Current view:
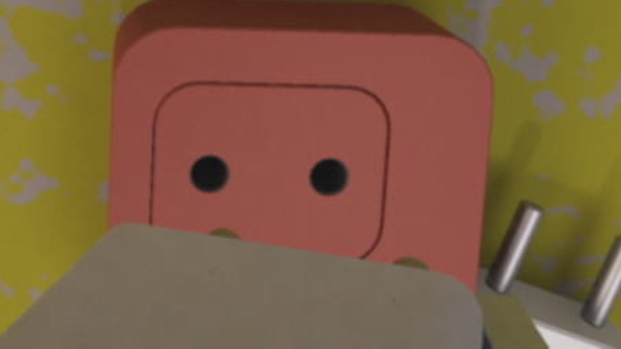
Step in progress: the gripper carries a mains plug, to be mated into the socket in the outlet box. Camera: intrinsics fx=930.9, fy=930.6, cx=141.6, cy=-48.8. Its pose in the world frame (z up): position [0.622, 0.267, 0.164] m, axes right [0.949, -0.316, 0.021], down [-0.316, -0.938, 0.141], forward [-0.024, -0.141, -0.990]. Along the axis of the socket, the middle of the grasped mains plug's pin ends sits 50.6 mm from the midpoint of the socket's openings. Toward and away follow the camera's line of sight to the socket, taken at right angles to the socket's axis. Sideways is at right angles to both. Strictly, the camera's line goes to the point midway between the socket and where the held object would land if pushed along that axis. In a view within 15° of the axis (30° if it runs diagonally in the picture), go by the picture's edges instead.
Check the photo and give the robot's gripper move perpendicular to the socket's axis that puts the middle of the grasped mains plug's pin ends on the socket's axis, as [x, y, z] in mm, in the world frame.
[-0.2, -11.5, 0.0]
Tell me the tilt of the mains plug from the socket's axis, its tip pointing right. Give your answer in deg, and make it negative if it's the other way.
20
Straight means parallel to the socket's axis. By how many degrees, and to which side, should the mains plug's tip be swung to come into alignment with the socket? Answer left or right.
20 degrees, left
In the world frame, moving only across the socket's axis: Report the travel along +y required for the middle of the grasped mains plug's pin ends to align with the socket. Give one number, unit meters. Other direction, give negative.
-0.0115
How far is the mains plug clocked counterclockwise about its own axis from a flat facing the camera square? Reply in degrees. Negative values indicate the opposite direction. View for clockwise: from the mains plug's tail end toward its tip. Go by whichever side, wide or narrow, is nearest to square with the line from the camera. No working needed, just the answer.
22
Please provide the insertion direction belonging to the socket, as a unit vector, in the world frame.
[0.00, 0.00, -1.00]
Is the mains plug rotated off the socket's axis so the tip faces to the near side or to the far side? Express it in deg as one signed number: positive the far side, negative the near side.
11
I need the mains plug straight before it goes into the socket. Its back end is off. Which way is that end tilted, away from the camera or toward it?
Toward the camera.
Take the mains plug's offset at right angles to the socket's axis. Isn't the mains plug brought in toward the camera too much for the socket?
Yes
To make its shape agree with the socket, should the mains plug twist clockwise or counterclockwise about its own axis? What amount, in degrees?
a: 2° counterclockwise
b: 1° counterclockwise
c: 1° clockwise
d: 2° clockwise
d
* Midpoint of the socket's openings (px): (269, 175)
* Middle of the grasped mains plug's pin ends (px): (315, 260)
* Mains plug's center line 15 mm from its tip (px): (281, 331)
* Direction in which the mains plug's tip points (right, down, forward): [0.37, -0.11, 0.92]
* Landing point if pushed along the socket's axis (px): (248, 108)
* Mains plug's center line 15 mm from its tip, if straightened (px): (350, 341)
